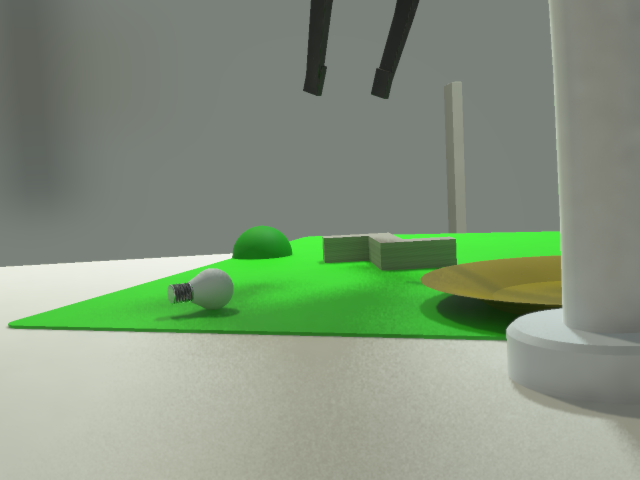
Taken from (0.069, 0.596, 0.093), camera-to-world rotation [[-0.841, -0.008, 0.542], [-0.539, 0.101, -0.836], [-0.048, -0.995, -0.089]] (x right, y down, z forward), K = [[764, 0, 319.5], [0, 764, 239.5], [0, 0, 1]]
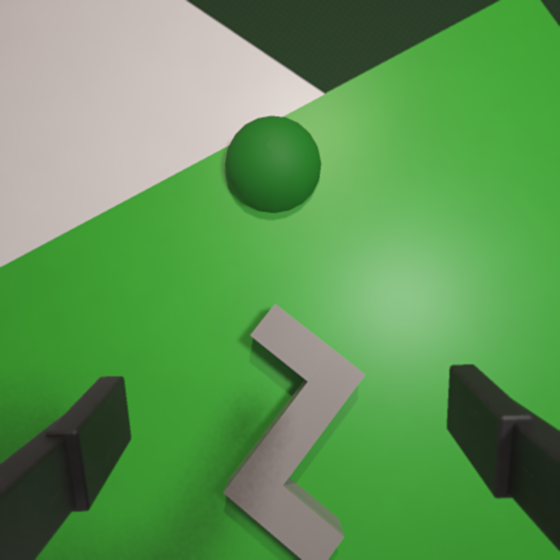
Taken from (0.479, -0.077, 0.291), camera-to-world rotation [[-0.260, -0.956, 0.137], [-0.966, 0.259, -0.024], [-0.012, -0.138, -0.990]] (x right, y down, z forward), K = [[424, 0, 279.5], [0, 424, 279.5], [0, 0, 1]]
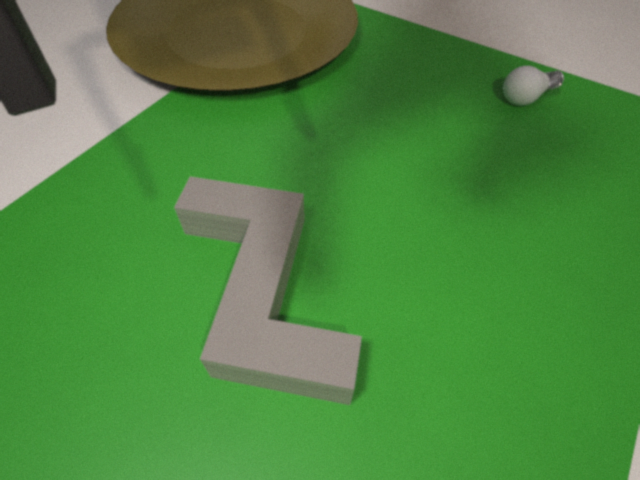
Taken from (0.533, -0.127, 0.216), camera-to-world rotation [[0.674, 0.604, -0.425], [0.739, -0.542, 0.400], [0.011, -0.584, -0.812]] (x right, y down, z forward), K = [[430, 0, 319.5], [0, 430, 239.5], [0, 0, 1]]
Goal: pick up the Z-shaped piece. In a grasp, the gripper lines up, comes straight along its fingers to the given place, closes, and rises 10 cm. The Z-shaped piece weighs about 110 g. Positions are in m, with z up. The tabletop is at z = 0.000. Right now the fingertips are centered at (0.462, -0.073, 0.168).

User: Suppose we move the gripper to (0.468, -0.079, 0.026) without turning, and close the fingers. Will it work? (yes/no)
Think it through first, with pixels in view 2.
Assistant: Open fingertips: (220, 358) and (366, 353)
Their height above the table: 0.026 m
Way in: clear.
The fingers overlap it by 0.003 m from their tips.
They meet a corner or a slope.
That's too steep for friction to hold.
Answer: no

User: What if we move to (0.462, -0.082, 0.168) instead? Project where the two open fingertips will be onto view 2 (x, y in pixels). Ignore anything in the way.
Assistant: (160, 399) and (478, 388)
